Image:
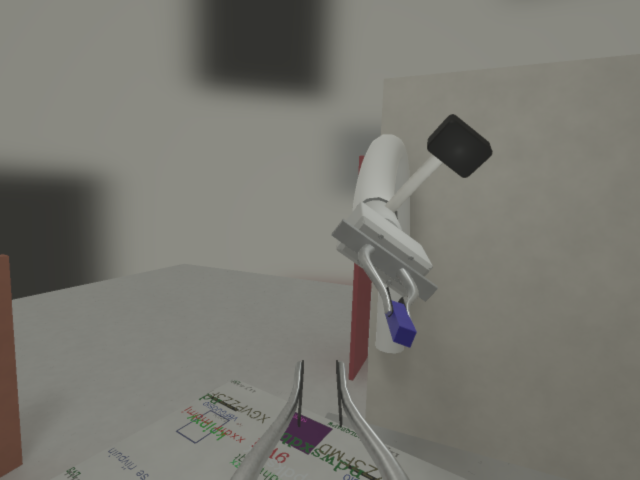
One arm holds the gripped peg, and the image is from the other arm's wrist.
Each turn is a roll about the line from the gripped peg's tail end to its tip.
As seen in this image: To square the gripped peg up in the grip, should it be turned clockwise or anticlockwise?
Clockwise
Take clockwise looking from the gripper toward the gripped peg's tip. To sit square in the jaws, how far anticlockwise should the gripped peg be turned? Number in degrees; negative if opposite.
16.9
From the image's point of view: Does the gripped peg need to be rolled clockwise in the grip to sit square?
Yes
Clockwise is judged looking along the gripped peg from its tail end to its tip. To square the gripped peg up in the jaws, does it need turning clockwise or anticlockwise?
Anticlockwise
